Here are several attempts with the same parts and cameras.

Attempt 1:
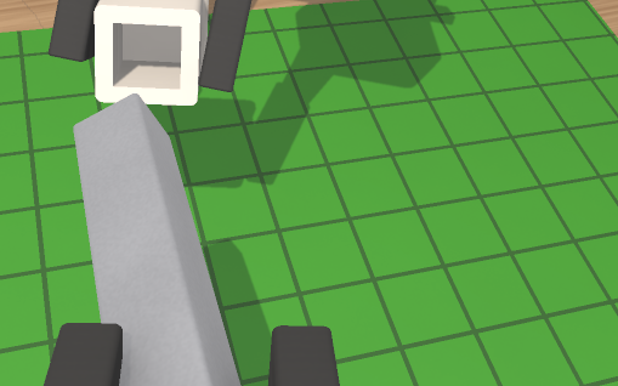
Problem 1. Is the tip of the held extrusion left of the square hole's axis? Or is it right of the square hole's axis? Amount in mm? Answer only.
left, 0.6 mm
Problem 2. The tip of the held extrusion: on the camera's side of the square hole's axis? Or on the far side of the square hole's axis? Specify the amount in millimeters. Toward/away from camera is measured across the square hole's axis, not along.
far side, 2.5 mm
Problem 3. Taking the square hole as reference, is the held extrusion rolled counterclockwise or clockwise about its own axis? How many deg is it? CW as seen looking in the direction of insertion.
counterclockwise, 30°
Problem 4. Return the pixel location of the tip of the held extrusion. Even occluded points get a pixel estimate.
(122, 133)
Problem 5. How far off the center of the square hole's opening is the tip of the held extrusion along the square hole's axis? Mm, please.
41.7 mm

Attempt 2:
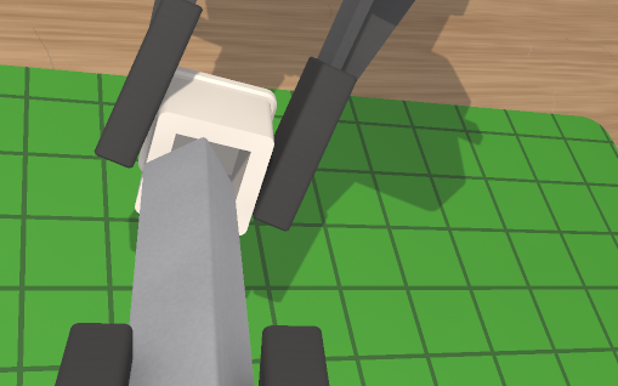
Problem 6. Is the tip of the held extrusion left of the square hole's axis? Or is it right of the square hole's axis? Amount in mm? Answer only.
left, 3.1 mm
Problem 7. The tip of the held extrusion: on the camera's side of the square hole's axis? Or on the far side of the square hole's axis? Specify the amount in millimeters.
camera's side, 0.6 mm
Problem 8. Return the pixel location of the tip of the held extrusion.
(189, 177)
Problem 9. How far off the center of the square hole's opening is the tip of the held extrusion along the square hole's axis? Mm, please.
2.5 mm

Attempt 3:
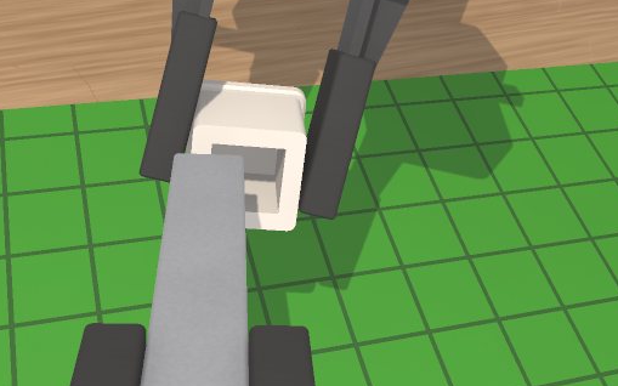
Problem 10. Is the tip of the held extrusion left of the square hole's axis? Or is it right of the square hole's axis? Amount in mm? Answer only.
left, 8.4 mm
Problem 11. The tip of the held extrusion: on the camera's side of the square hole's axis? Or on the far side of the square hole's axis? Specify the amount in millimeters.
camera's side, 2.8 mm
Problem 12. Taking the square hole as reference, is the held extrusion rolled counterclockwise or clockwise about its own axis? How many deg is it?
counterclockwise, 2°
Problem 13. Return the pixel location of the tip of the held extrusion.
(207, 185)
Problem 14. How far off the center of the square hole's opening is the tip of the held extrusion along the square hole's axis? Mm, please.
8.5 mm

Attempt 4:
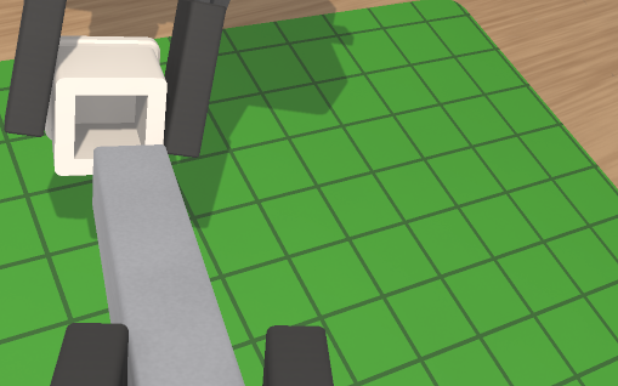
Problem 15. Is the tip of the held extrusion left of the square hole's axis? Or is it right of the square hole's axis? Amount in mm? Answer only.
right, 1.5 mm
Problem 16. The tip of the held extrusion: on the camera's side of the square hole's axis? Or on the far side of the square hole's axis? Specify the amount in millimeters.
camera's side, 0.9 mm
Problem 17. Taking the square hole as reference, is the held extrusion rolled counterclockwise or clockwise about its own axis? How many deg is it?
counterclockwise, 1°
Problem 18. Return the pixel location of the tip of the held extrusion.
(129, 177)
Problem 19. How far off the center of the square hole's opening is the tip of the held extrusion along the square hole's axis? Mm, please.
27.2 mm

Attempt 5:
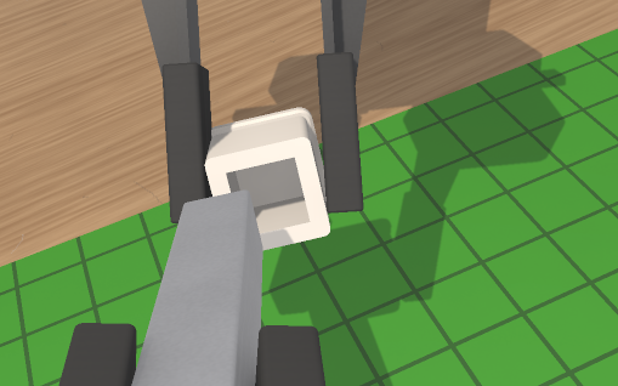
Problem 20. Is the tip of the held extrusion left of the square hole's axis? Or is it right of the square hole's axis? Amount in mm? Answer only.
left, 9.8 mm
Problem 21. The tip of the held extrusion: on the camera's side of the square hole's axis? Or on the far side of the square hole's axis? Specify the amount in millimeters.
far side, 2.2 mm
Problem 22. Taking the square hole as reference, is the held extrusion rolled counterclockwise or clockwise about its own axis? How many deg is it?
clockwise, 1°
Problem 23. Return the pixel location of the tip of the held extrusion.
(223, 227)
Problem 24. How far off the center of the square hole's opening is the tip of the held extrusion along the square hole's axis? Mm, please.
15.8 mm

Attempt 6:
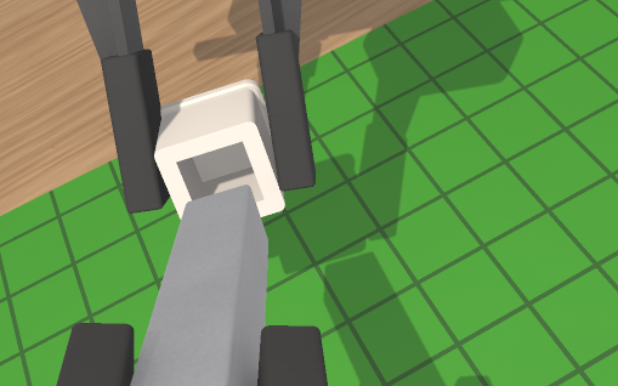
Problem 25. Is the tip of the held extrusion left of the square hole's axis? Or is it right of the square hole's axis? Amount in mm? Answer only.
right, 1.7 mm
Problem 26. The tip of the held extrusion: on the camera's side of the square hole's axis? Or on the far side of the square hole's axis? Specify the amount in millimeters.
camera's side, 0.2 mm
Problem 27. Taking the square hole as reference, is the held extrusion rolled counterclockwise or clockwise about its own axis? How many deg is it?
clockwise, 1°
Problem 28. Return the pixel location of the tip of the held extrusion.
(227, 223)
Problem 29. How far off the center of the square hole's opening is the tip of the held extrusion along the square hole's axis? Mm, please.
20.7 mm

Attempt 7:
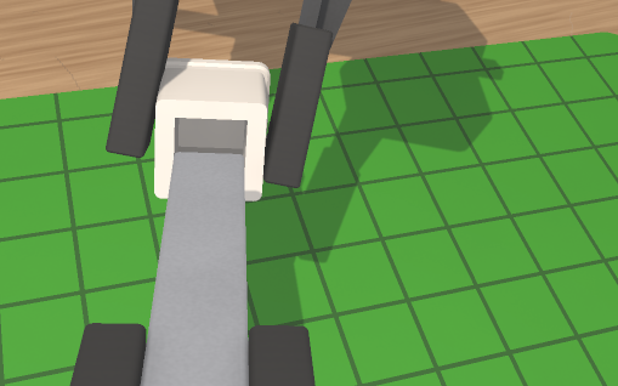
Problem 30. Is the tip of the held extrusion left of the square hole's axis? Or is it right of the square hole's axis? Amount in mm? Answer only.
0.0 mm
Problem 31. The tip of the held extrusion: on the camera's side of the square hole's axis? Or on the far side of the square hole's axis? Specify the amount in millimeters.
0.0 mm
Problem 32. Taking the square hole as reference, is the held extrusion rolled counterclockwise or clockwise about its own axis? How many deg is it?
0°
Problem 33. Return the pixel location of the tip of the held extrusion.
(208, 184)
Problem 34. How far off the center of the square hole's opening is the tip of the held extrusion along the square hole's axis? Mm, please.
16.4 mm
